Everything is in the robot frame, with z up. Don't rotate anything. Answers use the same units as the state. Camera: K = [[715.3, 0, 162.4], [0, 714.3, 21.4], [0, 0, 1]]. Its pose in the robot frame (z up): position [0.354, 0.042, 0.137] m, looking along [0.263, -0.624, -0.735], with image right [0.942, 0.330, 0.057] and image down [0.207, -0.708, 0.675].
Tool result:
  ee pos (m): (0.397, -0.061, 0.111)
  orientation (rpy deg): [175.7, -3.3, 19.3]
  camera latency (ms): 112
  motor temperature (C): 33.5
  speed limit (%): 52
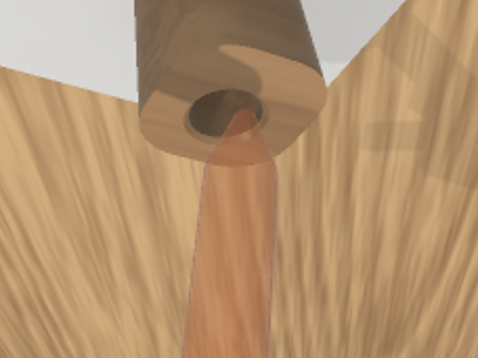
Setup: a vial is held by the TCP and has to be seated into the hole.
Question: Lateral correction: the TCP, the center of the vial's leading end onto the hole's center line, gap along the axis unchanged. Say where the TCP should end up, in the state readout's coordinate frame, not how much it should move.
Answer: (0.396, -0.067, 0.111)

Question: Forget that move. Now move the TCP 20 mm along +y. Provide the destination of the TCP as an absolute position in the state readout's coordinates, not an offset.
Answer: (0.397, -0.041, 0.111)
